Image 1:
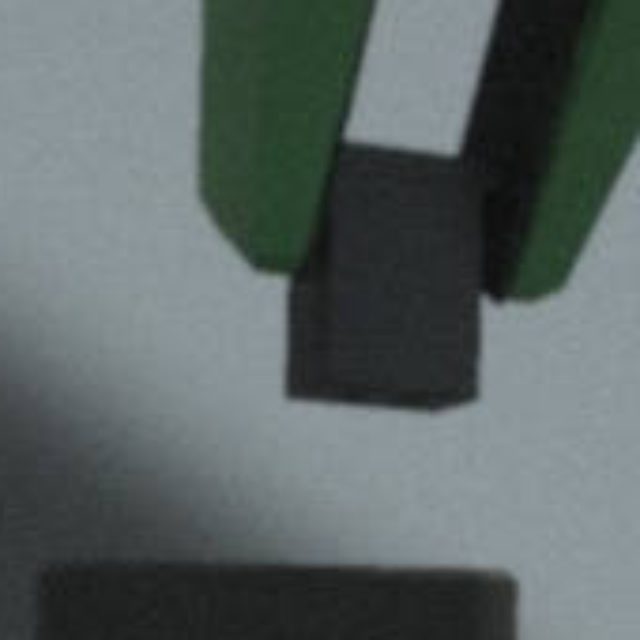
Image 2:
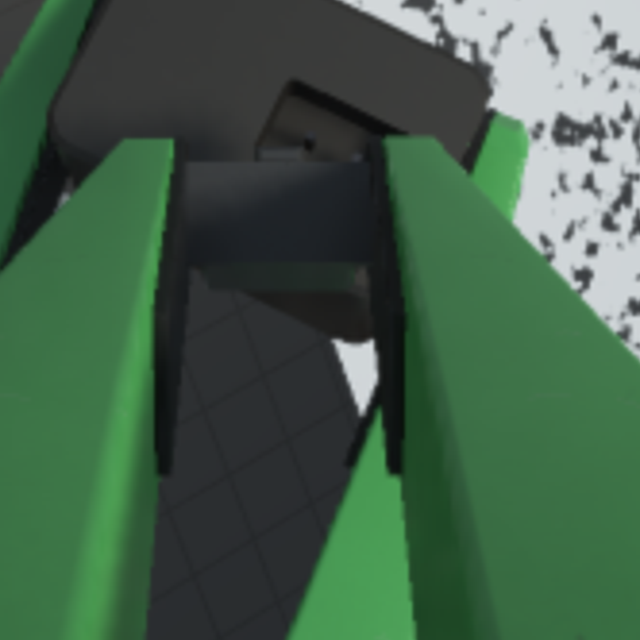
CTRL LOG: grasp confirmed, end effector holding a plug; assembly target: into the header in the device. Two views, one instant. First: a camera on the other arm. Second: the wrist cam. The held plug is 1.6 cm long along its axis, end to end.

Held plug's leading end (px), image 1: [381, 401]
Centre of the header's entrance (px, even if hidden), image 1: [372, 576]
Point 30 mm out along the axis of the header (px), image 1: [384, 150]
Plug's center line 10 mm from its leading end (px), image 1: [385, 247]
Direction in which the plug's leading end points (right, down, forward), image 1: [-0.03, 1.00, -0.01]
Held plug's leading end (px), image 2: [278, 247]
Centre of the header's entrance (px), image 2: [334, 142]
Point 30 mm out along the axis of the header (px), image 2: [344, 53]
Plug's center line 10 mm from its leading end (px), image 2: [278, 225]
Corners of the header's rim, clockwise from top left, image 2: [289, 75], [416, 137], [379, 211], [251, 148]
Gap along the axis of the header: 10.6 mm
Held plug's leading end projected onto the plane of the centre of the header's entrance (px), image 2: [278, 268]
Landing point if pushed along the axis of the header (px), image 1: [377, 563]

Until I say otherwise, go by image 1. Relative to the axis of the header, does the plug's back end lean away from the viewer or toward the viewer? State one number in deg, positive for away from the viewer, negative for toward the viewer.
0

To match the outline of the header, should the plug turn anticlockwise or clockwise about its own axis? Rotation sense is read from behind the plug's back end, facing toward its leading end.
Clockwise

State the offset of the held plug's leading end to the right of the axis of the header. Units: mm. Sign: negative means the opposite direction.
+0.3

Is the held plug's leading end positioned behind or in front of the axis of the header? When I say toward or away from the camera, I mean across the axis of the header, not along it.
In front

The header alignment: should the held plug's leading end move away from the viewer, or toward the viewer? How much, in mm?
Away, 11.3 mm

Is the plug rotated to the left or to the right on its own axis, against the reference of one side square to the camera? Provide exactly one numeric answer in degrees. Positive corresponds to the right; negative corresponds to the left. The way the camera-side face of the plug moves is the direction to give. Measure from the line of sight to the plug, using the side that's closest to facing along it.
+25
